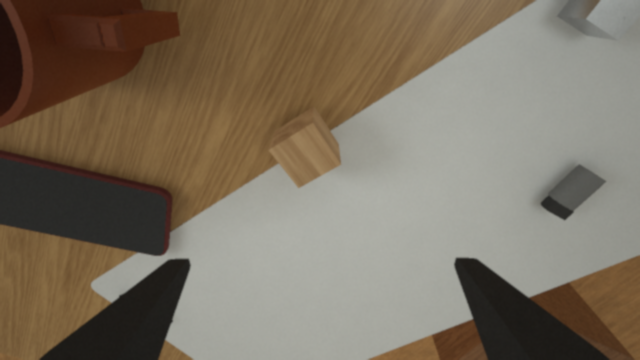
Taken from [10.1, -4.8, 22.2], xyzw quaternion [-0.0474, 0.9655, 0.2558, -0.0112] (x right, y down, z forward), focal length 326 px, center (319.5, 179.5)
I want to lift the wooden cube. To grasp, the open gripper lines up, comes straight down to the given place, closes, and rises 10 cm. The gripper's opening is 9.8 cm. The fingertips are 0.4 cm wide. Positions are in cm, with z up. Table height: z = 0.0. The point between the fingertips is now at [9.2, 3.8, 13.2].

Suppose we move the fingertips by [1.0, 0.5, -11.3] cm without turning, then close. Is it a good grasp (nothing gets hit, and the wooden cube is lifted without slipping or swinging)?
Yes.

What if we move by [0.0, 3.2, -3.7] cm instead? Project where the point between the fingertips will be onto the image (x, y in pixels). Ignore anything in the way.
[315, 256]

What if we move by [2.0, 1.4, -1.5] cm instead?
[271, 258]

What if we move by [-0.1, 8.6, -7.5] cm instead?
[310, 276]

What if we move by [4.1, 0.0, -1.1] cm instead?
[218, 233]

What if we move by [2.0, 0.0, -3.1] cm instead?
[278, 209]

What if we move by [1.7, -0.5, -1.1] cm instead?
[280, 227]

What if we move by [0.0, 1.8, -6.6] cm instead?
[318, 202]
